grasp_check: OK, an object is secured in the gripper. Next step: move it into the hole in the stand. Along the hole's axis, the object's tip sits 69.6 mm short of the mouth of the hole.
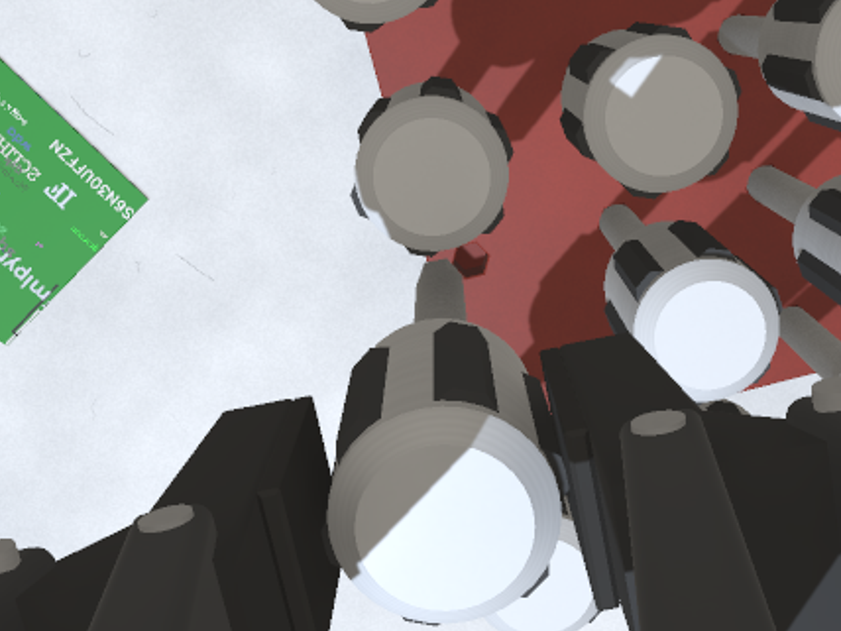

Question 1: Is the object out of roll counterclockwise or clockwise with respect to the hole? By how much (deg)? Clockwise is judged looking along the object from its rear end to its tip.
clockwise, 3°

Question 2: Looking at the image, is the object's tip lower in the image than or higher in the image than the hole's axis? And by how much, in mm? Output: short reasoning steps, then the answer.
Tip at (439, 279), hole at (470, 260)
Gap along the axis ≈ 69.6 mm
Pushed straight in, it lands at (438, 219)
Its miss has a component of 41.8 px up in the image
Scale that way ≈ 4.05 px/mm
Offset = 41.8 / 4.05 = 10.3 mm
Answer: higher, 10.3 mm

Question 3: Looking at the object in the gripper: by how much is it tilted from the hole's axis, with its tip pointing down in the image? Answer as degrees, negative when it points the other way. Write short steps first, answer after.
Tip at (439, 279)
50 mm back along its center line: (441, 347)
If it were straight, that would be at (441, 347)
The difference has a component of 0.0 px down in the image
At about 6.26 px/mm, that's 0.0 / 6.26 = 0.0 mm
Its rear end leans asin(0.0 / 50) = 0° that way
Answer: 0

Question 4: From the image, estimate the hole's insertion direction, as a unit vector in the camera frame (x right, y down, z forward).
[-0.04, -0.29, 0.96]
